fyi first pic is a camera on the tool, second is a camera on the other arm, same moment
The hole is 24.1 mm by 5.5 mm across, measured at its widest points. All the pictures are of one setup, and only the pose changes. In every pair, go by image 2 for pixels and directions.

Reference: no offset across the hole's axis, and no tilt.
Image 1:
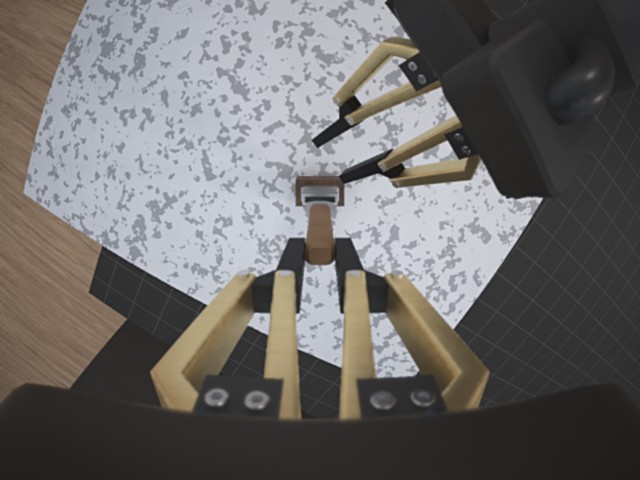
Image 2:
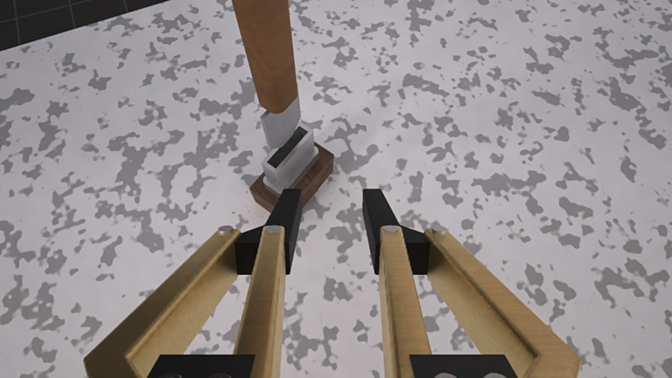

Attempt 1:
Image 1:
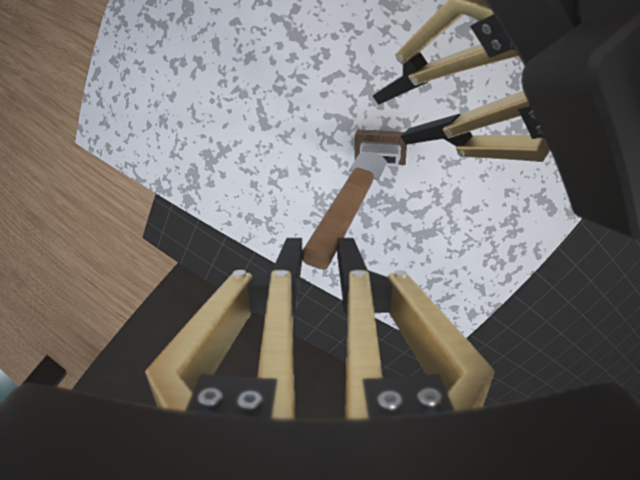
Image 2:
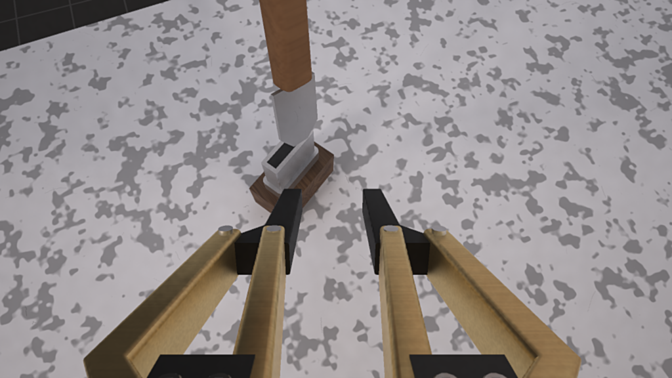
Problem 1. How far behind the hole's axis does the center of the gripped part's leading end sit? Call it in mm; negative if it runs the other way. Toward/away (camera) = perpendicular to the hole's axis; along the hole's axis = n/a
-2.4

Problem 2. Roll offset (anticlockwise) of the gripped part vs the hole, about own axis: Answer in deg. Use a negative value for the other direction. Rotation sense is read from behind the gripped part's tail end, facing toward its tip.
-11

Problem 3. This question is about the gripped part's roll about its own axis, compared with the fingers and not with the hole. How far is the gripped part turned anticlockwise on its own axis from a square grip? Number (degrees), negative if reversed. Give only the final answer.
-7

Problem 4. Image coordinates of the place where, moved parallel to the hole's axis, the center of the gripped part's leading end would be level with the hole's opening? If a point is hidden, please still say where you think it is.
(301, 149)

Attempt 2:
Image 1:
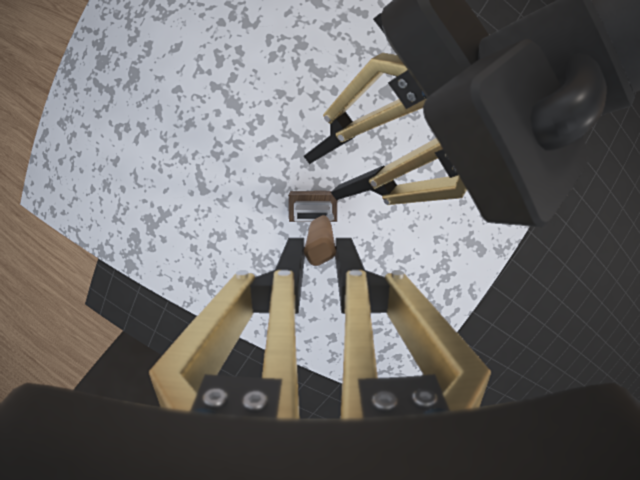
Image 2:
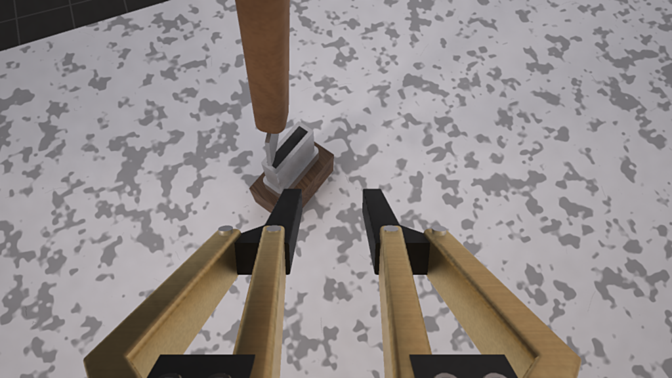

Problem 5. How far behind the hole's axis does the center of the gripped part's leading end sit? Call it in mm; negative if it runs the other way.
-3.0

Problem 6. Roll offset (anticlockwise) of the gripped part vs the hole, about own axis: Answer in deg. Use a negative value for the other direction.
28

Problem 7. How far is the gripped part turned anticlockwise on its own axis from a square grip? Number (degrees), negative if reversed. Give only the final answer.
28

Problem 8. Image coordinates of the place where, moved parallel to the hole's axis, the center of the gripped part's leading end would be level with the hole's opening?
(275, 155)

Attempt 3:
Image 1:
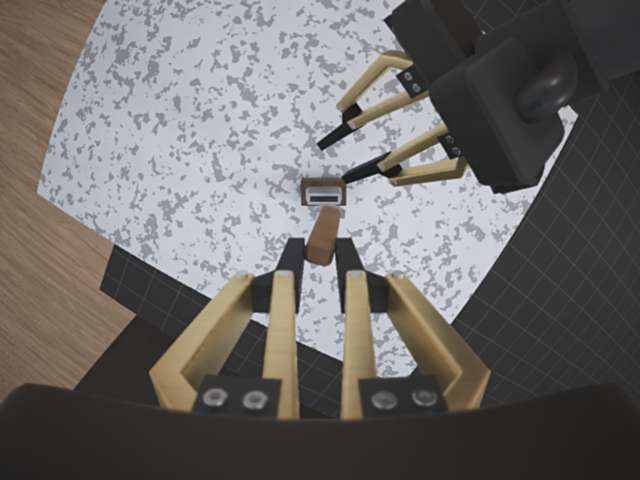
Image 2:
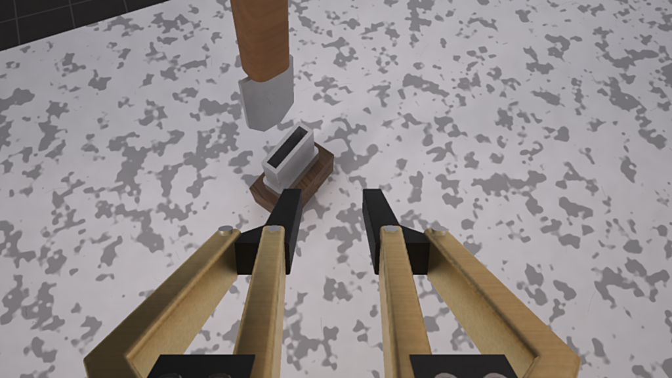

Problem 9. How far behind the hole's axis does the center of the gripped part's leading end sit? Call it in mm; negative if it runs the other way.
-4.8

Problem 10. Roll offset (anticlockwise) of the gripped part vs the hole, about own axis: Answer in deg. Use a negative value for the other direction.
-15

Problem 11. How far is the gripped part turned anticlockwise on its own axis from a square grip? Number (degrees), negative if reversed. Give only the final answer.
-15

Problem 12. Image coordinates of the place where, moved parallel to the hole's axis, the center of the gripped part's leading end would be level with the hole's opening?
(279, 157)
